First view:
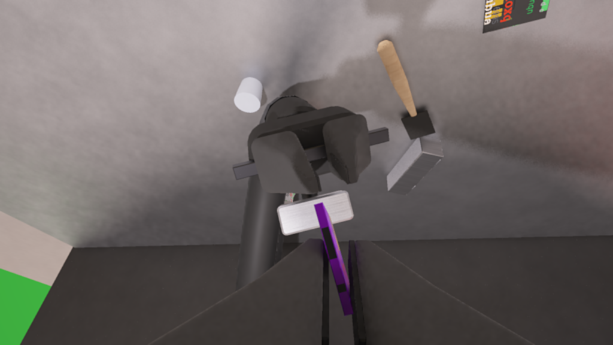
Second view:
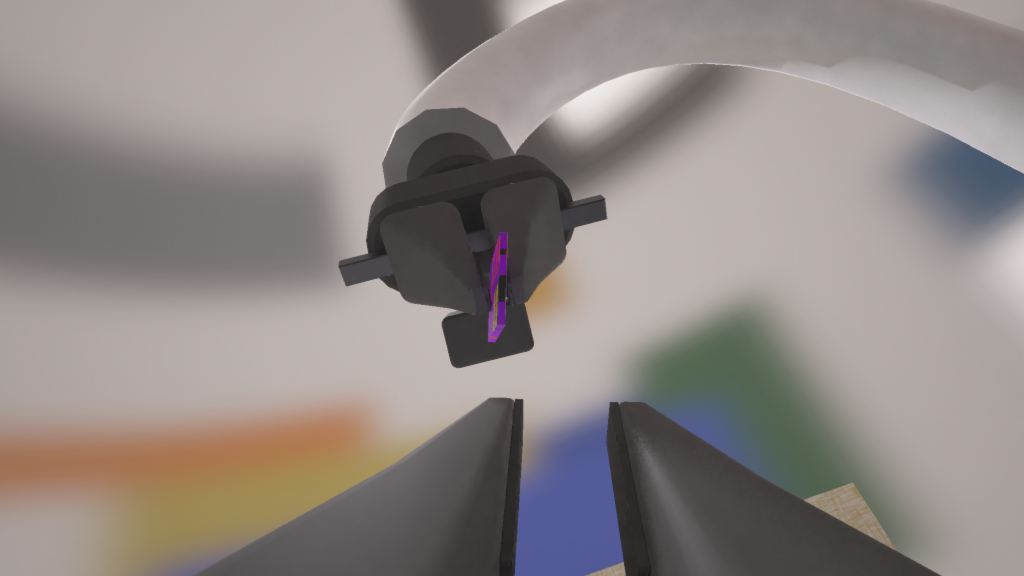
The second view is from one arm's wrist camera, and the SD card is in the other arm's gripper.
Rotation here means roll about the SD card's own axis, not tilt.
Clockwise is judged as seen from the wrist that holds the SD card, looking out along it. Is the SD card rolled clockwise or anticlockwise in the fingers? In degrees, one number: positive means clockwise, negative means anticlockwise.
-17

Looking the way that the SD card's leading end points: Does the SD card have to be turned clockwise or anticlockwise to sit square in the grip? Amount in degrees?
Clockwise, 17 deg

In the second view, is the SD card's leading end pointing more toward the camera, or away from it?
Toward

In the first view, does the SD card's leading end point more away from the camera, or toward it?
Away

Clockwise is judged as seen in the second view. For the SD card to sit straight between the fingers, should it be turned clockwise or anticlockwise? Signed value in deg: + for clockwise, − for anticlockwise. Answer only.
-17
